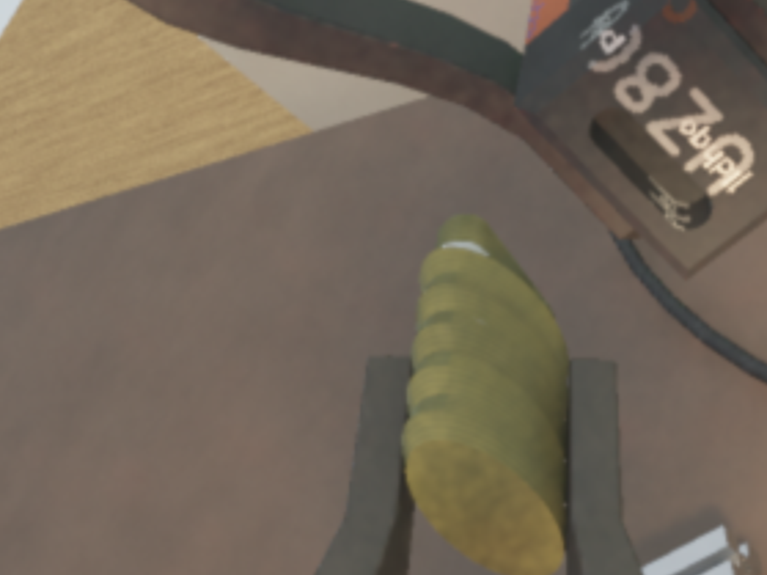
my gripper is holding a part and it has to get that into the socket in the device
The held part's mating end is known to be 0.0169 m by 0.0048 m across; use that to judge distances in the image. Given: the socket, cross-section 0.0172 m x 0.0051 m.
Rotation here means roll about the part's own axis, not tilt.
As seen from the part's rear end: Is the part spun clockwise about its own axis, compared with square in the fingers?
no

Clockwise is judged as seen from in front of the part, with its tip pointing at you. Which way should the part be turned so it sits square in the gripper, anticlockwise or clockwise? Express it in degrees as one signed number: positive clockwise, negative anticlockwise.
-30
